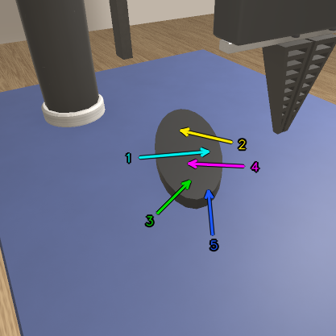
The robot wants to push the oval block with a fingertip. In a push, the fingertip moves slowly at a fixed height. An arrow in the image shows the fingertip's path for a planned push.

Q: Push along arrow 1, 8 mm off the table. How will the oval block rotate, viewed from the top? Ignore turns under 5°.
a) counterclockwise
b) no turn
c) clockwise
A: a
